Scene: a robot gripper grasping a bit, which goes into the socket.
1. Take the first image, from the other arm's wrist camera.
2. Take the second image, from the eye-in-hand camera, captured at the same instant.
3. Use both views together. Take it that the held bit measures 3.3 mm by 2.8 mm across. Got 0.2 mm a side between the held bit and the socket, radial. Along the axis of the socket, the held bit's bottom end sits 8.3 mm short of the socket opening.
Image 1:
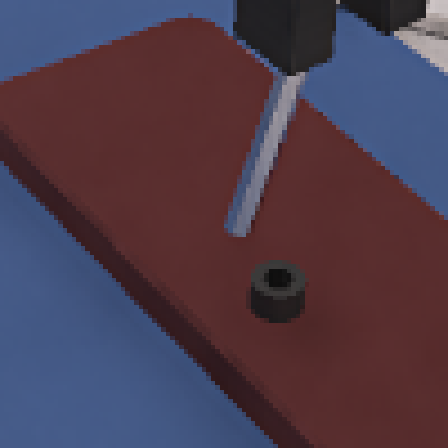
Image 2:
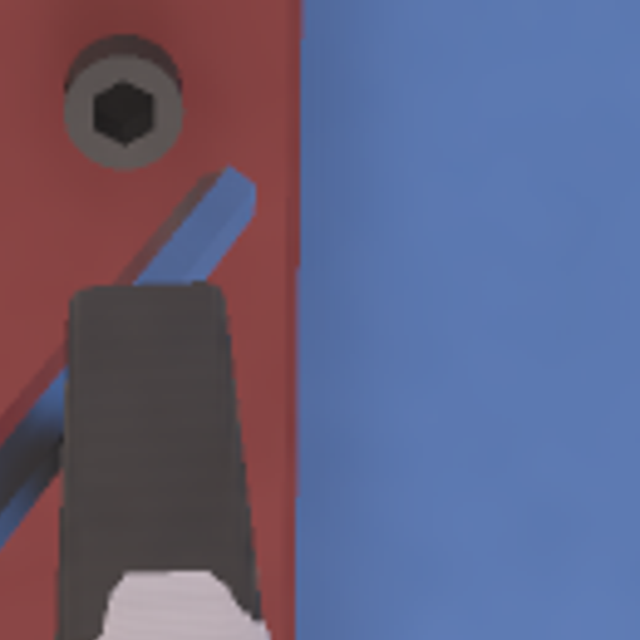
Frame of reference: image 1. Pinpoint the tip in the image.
(237, 231)
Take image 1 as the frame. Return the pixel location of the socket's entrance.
(278, 278)
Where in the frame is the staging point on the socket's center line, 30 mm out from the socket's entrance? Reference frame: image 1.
(297, 67)
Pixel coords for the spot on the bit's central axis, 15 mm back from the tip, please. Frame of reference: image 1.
(278, 113)
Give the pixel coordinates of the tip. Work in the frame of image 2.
(229, 194)
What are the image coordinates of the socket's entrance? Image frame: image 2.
(123, 113)
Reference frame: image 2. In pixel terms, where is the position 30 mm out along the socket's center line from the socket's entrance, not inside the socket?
(128, 337)
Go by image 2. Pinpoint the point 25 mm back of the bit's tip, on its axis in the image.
(49, 420)
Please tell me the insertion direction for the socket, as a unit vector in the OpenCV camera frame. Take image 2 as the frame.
[-0.05, -0.36, 0.93]
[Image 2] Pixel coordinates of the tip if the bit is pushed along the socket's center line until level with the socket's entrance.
(222, 140)
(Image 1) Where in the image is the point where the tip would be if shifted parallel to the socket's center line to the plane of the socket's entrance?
(233, 287)
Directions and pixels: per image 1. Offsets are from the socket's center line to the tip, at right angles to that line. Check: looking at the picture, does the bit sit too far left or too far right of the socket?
Too far left
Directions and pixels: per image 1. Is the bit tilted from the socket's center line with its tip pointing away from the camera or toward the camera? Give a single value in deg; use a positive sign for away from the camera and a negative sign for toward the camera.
-15.2
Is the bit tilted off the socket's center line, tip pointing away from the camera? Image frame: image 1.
No
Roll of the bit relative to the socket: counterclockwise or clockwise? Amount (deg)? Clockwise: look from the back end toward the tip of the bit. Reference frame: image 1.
Clockwise, 3.9°
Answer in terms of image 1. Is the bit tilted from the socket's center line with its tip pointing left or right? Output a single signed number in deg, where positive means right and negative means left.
-13.4
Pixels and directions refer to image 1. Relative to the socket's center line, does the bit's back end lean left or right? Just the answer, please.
Right
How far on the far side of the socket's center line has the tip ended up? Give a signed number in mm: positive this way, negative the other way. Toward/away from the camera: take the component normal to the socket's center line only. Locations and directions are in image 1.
-2.1
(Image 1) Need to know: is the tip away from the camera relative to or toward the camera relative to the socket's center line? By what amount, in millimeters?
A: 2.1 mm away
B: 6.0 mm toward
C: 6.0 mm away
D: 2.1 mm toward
D
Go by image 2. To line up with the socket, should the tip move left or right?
Left
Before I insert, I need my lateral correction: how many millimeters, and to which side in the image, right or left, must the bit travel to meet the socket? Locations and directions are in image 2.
5.1 mm, left
